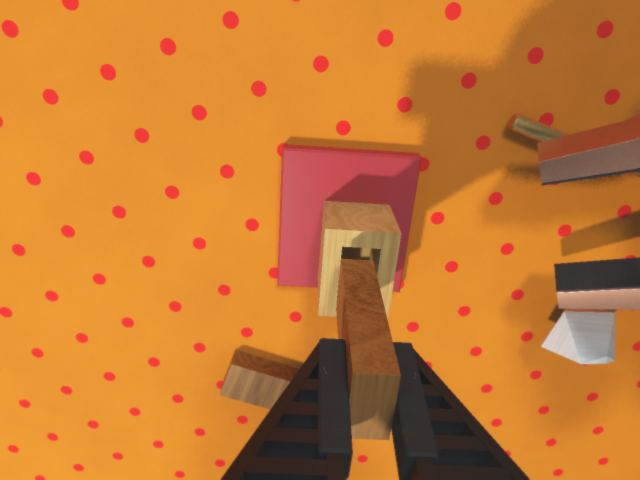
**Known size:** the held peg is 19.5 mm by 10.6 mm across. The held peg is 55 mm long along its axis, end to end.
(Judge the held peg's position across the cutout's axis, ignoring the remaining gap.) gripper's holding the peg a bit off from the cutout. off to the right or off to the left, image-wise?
to the left
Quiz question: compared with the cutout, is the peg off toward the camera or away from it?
Toward it
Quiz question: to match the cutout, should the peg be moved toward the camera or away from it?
Away from it
